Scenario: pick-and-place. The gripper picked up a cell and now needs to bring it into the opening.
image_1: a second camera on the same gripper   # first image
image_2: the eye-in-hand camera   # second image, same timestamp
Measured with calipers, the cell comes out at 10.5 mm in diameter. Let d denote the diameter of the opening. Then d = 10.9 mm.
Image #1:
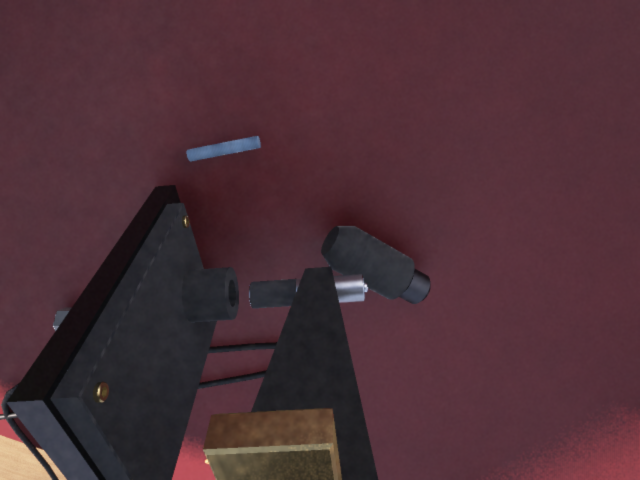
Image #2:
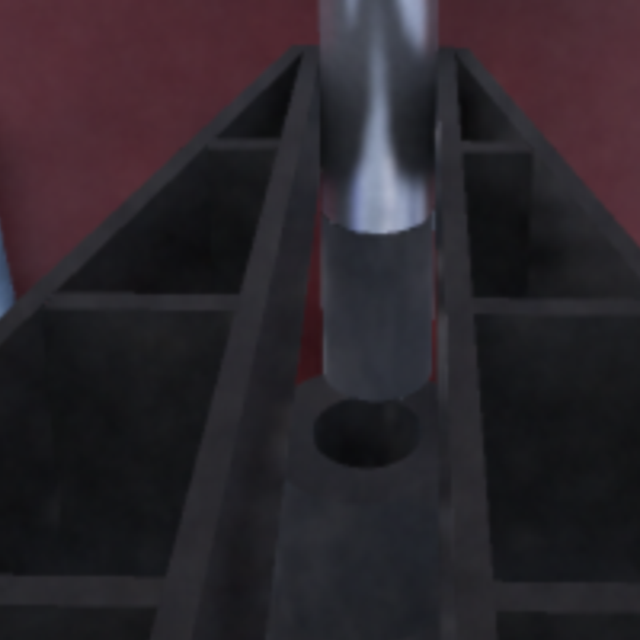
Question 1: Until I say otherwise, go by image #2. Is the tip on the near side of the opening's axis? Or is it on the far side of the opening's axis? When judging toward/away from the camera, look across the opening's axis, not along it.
Near side
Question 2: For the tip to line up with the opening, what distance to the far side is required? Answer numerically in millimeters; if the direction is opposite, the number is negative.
0.9
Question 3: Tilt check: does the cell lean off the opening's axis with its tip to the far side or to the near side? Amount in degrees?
0°
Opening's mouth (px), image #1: [232, 293]
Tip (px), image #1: [251, 295]
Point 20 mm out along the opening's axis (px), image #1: [282, 289]
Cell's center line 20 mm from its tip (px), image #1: [302, 291]
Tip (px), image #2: [377, 370]
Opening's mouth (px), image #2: [367, 431]
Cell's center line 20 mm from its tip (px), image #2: [378, 186]
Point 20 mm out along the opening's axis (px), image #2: [367, 254]
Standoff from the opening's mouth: 7.7 mm
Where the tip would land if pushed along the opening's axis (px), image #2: [377, 436]
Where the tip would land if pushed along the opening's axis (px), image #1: [232, 296]
